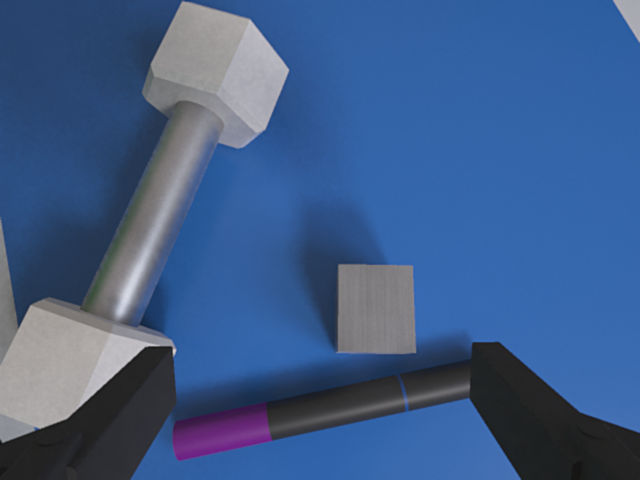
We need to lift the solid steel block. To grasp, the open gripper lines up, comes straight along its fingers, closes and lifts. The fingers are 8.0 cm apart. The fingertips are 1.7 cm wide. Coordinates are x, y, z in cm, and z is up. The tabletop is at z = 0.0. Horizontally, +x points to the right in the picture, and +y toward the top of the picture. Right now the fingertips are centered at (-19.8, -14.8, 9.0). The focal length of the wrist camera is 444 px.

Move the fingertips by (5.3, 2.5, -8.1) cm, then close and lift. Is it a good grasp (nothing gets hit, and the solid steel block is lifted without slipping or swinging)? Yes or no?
No
